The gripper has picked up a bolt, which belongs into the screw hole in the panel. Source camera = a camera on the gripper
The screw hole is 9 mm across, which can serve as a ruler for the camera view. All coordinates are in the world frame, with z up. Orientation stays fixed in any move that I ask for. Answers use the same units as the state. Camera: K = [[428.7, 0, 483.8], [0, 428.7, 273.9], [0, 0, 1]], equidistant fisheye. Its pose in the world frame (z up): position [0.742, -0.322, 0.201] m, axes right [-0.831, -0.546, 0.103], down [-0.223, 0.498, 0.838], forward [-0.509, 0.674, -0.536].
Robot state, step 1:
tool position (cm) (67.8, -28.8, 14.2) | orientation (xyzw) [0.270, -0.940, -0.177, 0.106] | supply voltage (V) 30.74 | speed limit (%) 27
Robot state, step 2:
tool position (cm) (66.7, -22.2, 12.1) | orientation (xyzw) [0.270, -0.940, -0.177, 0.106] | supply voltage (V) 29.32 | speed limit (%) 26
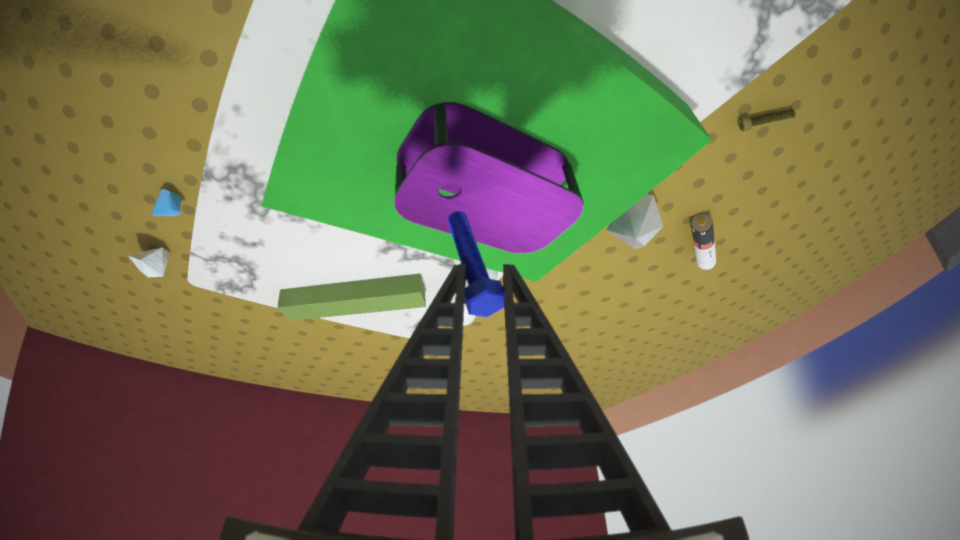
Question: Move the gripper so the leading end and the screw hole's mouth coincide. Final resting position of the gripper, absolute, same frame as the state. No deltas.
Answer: (66.9, -22.1, 10.6)
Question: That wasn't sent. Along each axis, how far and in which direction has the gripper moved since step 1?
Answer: (-1.1, 6.6, -2.1)
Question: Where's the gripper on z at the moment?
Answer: 12.1 cm
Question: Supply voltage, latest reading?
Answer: 29.32 V
